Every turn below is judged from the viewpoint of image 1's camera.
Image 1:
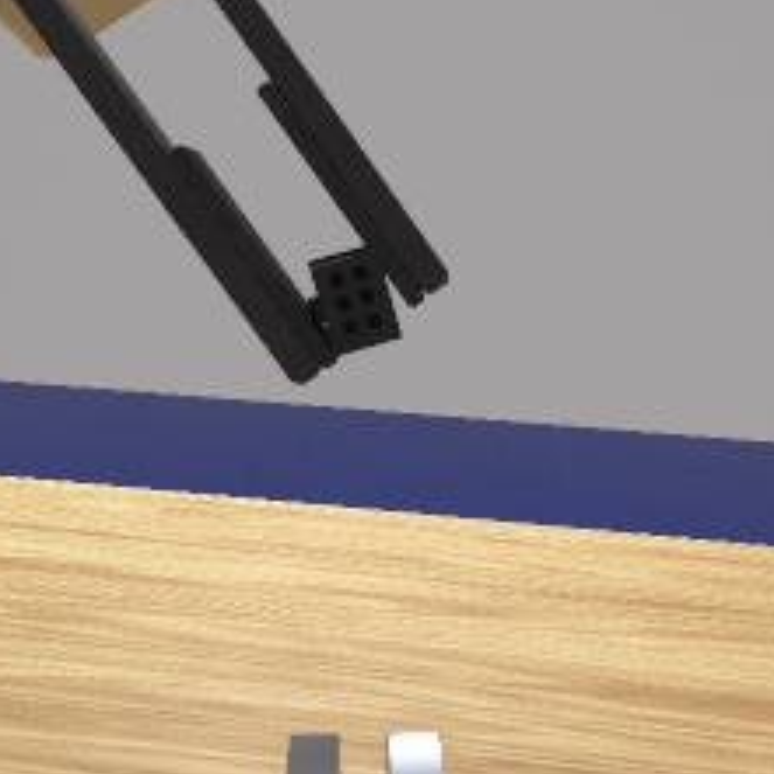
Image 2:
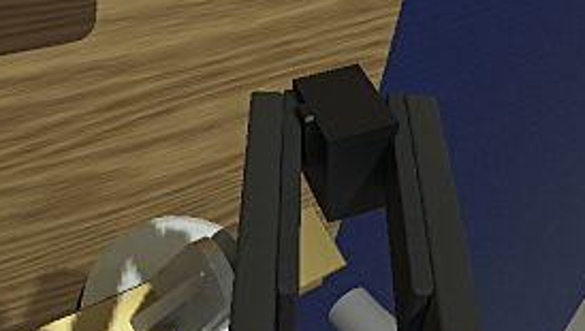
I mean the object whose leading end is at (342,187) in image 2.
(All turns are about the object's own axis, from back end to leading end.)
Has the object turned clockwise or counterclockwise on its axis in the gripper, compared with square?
clockwise
